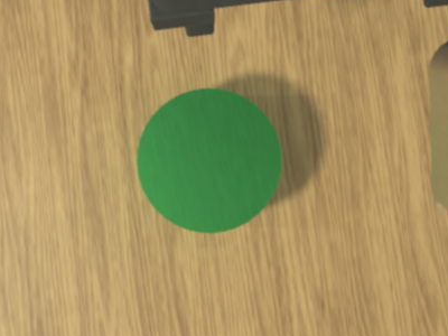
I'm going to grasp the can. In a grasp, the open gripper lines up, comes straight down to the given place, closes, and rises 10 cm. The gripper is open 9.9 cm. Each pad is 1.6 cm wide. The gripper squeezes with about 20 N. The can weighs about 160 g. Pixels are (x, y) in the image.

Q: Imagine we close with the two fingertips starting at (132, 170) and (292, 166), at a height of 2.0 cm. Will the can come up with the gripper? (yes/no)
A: yes
